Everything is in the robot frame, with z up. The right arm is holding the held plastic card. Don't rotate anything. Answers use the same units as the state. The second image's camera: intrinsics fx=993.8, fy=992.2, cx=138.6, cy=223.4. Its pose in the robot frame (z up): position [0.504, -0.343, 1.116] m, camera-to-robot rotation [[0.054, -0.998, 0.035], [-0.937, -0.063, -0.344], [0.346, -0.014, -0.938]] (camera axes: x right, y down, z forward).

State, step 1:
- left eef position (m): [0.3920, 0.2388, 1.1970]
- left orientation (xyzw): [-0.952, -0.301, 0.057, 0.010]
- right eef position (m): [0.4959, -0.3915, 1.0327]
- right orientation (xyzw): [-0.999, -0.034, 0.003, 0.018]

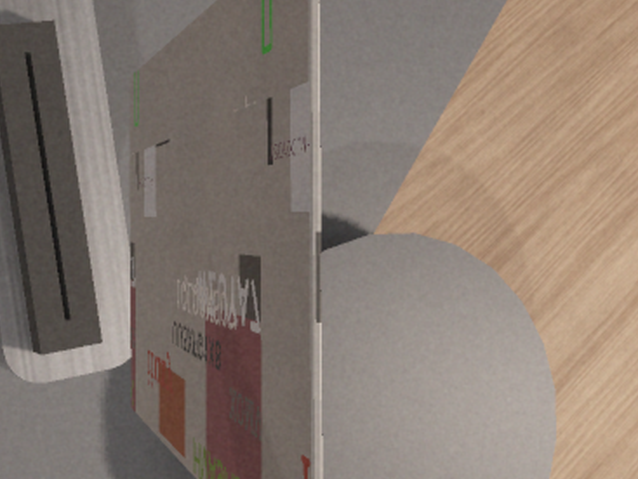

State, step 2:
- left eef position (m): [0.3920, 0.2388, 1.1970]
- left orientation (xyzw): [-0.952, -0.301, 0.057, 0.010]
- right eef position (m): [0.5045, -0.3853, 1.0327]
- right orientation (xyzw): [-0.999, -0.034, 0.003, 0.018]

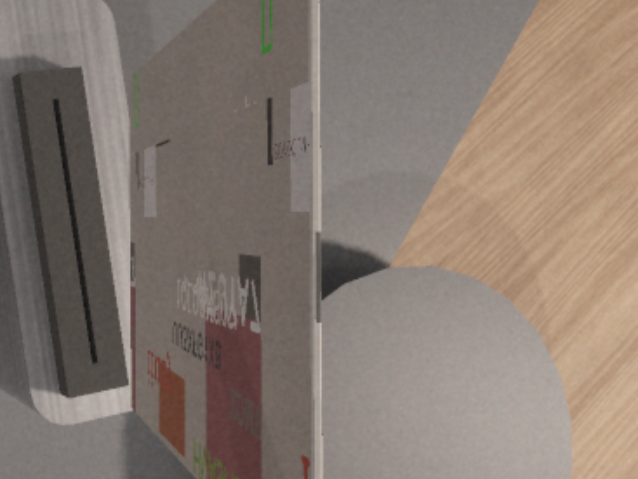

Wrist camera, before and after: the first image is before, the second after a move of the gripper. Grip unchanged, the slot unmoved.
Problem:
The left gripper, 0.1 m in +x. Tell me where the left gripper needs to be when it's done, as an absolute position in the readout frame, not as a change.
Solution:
[0.4920, 0.2388, 1.1970]
